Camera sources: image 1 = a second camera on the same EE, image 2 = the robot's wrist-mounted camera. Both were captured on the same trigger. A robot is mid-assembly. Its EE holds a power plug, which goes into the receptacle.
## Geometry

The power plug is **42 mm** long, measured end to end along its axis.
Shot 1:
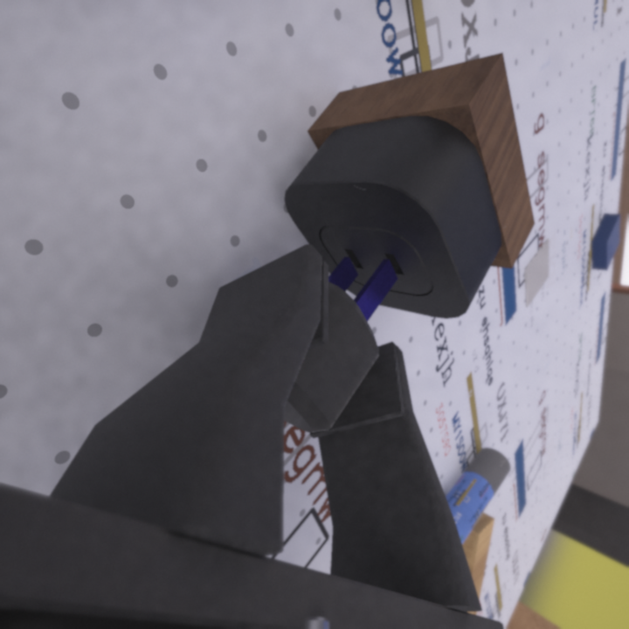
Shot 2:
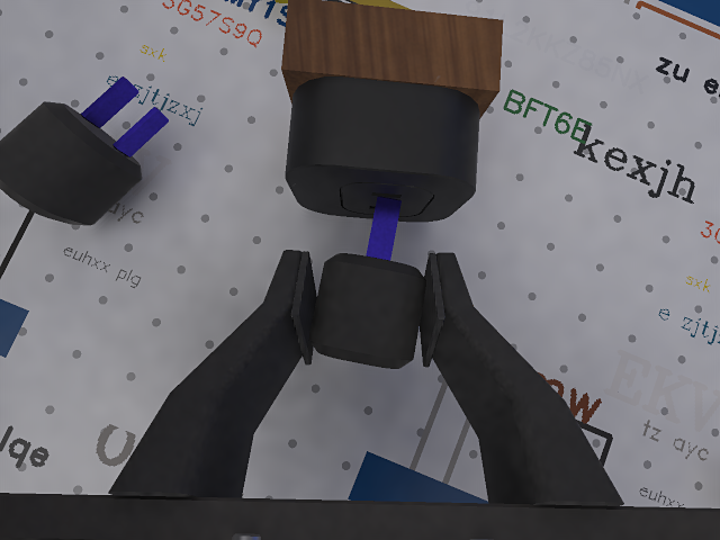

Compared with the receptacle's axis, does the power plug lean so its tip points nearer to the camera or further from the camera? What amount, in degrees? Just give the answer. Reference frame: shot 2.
further, 2 deg
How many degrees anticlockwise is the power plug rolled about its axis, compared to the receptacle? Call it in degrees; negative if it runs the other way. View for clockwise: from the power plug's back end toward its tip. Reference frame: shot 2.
3
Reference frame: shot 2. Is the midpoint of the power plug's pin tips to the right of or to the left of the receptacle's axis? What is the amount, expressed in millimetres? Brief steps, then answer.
Tip at (388, 205), receptacle at (384, 202)
Gap along the axis ≈ 0.6 mm
Pushed straight in, it lands at (388, 203)
Its miss has a component of 4.2 px to the right
Scale that way ≈ 3.64 px/mm
Offset = 4.2 / 3.64 = 1.2 mm
Answer: right, 1.2 mm
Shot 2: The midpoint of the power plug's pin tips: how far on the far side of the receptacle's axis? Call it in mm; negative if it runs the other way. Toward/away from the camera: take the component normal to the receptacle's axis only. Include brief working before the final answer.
Shot 2: tip at (388, 205), receptacle at (384, 202)
Shot 1: tip at (371, 266), receptacle at (373, 261)
Let g be the gap along the axis, d the offset away from shot 2's camera, and s the offset to the right in shot 2
s ≈ 1.2 mm
In shot 2 it looks 0.9 mm out along the axis: 0.96 g + 0.28 d = 0.9
In shot 1 it looks 0.2 mm across the axis (right is positive): -0.67 d + 0.75 s = 0.2
Solving: g = 0.6 mm, d = 1.0 mm
Answer: 1.0
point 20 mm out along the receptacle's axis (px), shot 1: (332, 325)
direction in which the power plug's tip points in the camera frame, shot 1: [0.56, -0.72, 0.40]
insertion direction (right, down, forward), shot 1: [0.53, -0.79, 0.31]
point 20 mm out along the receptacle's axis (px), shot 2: (378, 274)
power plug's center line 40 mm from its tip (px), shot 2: (360, 350)
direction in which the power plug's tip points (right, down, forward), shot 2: [0.19, -0.98, 0.10]
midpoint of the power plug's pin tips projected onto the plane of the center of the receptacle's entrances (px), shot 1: (372, 264)
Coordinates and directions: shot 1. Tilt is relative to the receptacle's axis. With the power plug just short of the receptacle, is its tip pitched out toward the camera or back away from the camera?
Back away from the camera
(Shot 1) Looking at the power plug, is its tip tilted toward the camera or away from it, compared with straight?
away
